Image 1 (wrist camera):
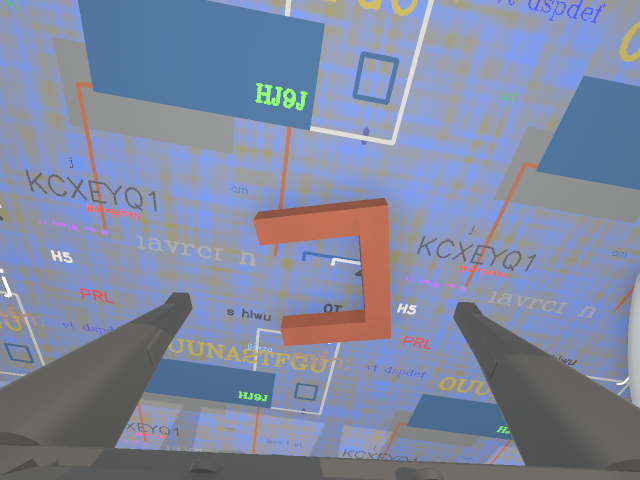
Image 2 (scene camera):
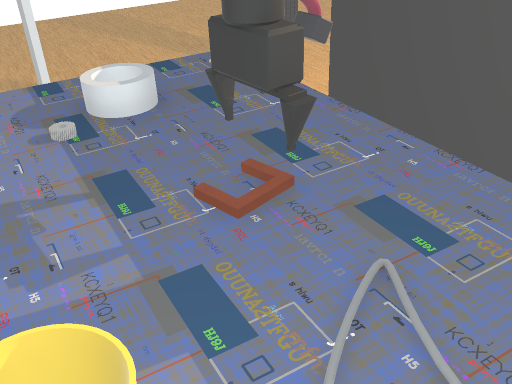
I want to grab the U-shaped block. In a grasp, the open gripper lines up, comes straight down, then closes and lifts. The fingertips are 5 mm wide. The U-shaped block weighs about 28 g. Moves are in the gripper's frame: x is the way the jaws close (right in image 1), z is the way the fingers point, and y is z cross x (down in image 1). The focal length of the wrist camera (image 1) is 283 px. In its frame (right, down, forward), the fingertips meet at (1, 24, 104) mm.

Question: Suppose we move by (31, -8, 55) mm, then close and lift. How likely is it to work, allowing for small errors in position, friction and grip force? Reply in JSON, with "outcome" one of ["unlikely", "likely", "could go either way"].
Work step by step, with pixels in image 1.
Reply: Open fingertips: (290, 224) and (475, 230)
Their height above the table: 3 mm
Way in: a finger hits the U-shaped block at (288, 236).
Answer: {"outcome": "unlikely"}

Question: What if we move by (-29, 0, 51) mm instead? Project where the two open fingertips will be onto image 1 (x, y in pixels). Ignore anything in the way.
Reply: (178, 238) and (360, 243)

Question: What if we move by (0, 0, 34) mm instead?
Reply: (222, 255) and (425, 261)

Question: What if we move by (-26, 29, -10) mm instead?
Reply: (126, 375) and (378, 384)

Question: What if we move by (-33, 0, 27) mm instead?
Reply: (146, 260) and (358, 267)

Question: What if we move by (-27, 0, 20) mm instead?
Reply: (150, 269) and (373, 277)

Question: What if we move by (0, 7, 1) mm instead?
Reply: (196, 314) and (449, 322)

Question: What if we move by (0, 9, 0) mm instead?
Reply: (195, 319) and (449, 328)

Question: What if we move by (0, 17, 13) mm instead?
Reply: (211, 313) and (433, 321)
